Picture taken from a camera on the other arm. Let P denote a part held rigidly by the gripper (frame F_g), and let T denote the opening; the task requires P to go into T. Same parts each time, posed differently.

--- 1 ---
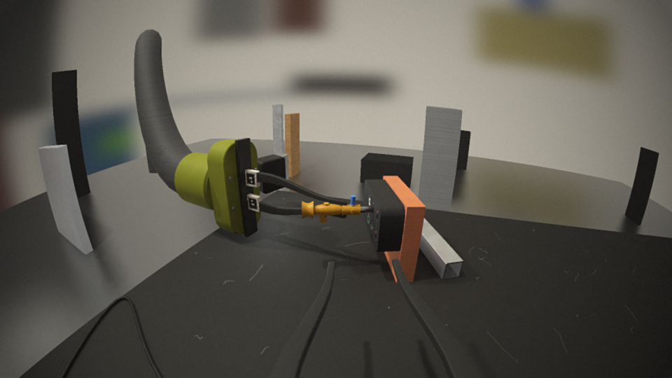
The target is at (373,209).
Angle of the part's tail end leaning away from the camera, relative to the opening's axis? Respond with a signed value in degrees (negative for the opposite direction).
0
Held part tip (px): (373,209)

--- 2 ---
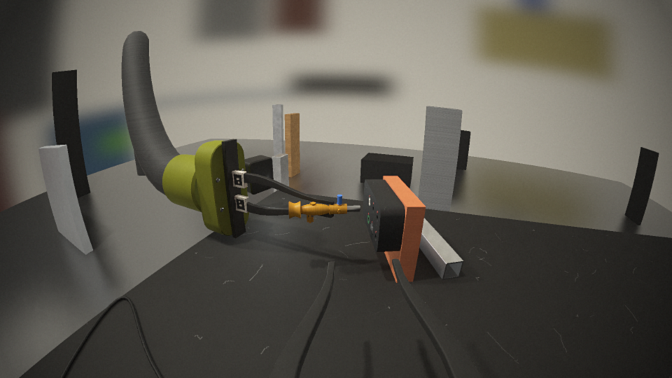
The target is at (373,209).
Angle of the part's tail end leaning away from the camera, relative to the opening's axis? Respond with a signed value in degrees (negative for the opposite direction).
-2
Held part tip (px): (359,208)

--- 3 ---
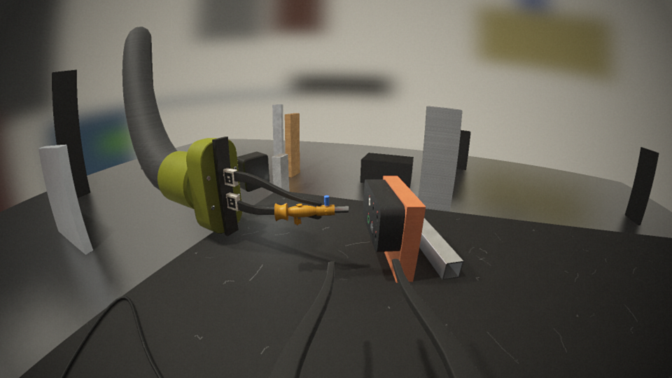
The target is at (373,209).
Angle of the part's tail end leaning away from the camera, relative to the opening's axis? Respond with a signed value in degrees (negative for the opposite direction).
1
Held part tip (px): (348,209)

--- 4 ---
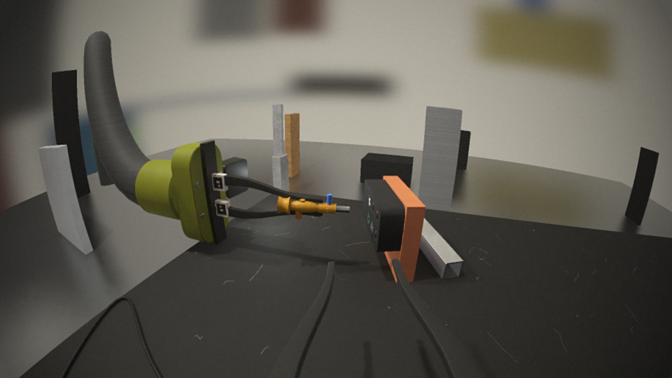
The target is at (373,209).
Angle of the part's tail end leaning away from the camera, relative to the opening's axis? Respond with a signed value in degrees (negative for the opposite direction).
1
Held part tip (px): (349,209)

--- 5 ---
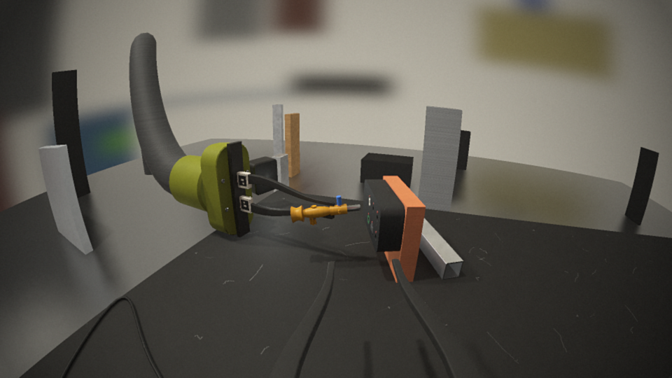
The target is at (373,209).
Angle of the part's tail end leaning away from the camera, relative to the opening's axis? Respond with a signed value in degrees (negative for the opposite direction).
5
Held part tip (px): (360,207)
